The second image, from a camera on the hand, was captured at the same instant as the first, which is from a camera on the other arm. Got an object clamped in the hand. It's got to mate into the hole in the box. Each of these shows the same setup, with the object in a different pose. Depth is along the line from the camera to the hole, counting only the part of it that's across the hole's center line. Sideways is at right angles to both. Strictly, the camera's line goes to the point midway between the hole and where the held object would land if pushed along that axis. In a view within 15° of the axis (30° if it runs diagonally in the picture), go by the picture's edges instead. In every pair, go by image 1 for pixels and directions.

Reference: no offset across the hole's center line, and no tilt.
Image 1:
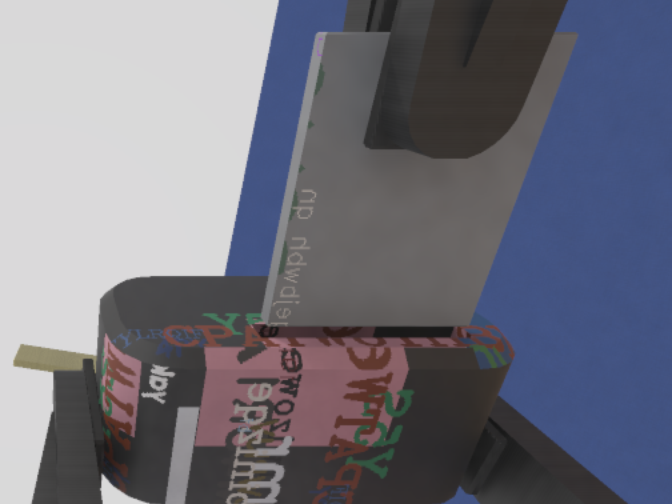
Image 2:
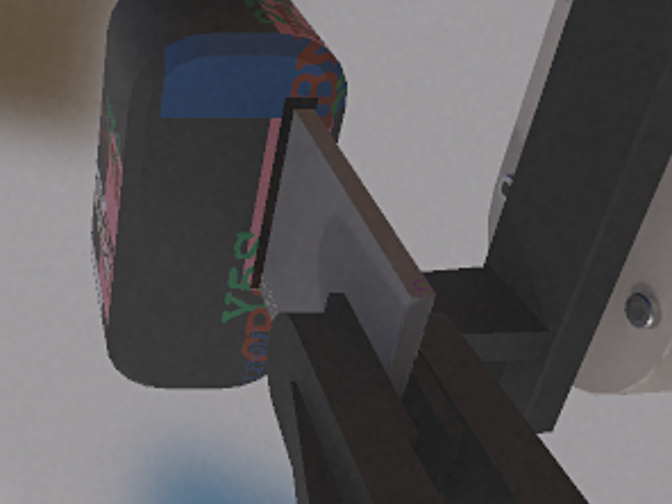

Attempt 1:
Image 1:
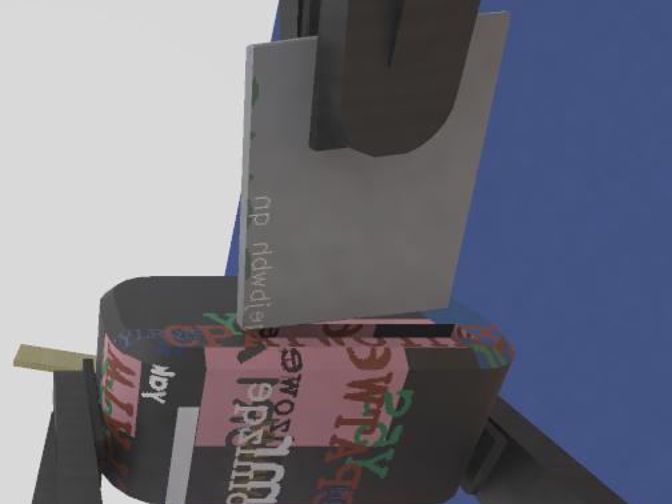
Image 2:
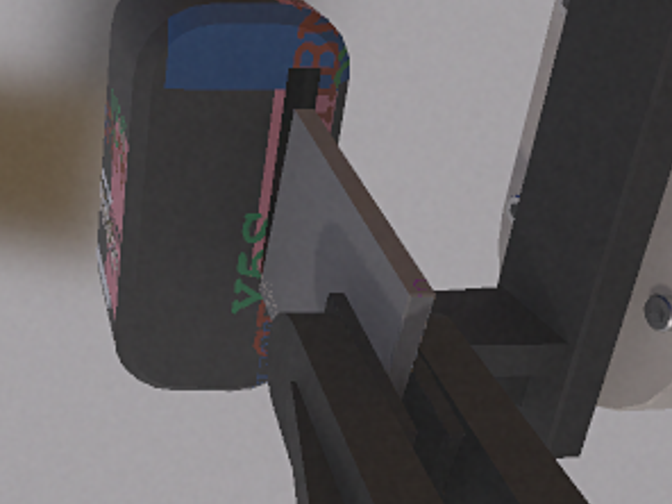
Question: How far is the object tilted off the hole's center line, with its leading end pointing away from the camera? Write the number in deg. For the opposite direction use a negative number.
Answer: +4
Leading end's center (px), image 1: [339, 316]
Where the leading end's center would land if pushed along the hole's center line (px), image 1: [336, 328]
